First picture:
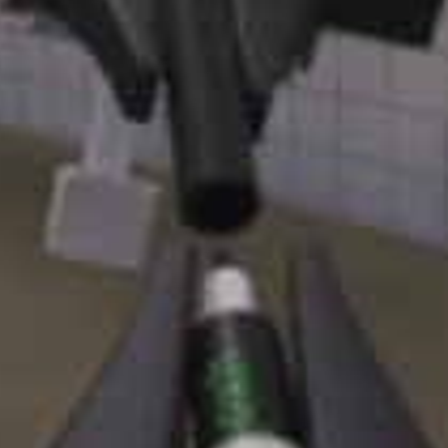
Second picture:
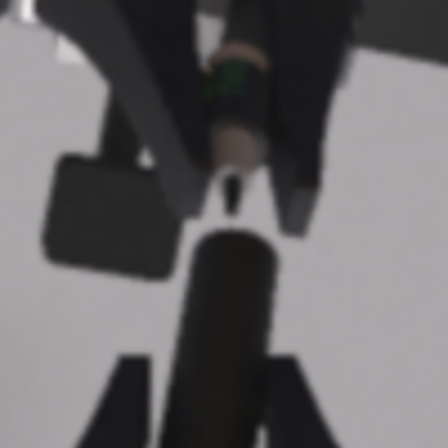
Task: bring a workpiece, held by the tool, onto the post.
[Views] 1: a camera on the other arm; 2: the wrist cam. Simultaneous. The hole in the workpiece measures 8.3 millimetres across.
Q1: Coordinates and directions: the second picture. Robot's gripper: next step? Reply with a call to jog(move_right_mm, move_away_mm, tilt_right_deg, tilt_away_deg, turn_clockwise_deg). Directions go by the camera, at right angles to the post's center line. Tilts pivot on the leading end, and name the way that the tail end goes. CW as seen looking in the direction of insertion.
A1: jog(-0.7, -1.2, 5, -15, 0)

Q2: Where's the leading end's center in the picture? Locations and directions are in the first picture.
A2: (221, 208)

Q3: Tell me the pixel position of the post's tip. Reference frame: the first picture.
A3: (220, 255)

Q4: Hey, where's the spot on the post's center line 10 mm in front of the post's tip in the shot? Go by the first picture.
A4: (215, 218)

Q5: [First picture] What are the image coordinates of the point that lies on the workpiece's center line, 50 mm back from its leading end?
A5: (189, 7)

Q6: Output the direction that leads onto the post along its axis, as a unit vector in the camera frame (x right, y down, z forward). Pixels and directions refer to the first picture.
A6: [0.09, 0.39, -0.91]

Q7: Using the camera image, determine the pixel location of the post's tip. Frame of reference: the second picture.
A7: (231, 212)

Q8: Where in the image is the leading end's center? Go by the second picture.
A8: (235, 258)

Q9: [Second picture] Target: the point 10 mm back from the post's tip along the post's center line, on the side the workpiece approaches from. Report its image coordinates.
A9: (231, 246)

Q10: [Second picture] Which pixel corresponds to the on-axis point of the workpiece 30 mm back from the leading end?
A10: (209, 433)

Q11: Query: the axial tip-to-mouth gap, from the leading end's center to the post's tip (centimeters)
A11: 1.1 cm

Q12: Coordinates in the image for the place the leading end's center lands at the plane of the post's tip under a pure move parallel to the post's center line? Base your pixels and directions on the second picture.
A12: (236, 219)

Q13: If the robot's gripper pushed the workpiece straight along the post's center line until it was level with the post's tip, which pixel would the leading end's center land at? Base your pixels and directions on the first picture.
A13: (227, 248)
